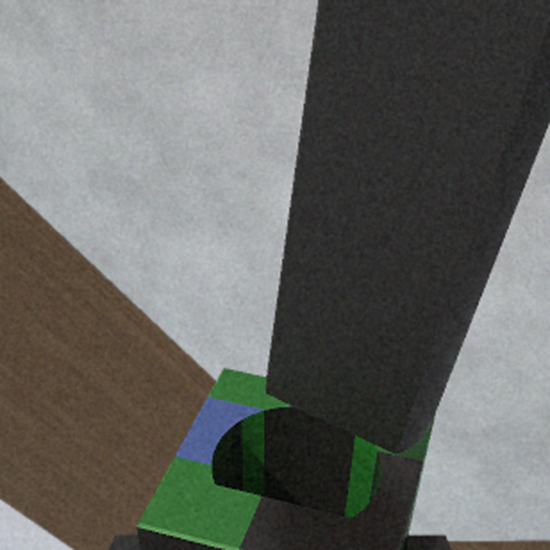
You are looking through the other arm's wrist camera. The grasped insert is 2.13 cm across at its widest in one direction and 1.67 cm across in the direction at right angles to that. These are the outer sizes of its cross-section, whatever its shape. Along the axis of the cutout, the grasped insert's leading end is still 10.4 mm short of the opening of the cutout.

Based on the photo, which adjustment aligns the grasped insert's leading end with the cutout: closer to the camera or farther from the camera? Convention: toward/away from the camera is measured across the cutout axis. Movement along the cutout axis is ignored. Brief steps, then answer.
Tip at (348, 399), cutout at (296, 464)
Gap along the axis ≈ 10.4 mm
Pushed straight in, it lands at (342, 457)
Its miss has a component of 10.8 px farther from the camera
Scale that way ≈ 5.38 px/mm
Offset = 10.8 / 5.38 = 2.0 mm
=> Closer
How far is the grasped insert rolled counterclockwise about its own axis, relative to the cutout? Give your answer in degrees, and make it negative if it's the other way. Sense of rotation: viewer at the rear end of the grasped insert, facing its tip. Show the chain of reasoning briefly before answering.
Across its tip, its midline runs from (283, 369) to (417, 431)
Matched to the cutout, that would run from (277, 377) to (421, 421)
So it's rolled about 11° clockwise
=> -11
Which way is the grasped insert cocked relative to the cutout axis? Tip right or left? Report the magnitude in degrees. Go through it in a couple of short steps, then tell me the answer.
Tip at (348, 399)
30 mm back along its center line: (405, 184)
If it were straight, that would be at (375, 169)
The difference has a component of 30.2 px right
At about 10.39 px/mm, that's 30.2 / 10.39 = 2.9 mm
Its rear end leans asin(2.9 / 30) = 6° that way, so its tip points left
=> Left, 6°
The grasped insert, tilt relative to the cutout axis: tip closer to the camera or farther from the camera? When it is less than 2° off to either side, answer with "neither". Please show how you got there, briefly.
If it were straight, the grasped insert would be seen about 48° from end-on
It's seen about 45° from end-on
Its rear end leans 48 - 45 = 3° closer to the camera, so its tip points farther from the camera
=> Farther
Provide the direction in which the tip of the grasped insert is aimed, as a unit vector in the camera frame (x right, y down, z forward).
[-0.12, 0.60, 0.79]
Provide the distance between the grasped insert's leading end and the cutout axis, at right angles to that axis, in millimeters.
6.3 mm
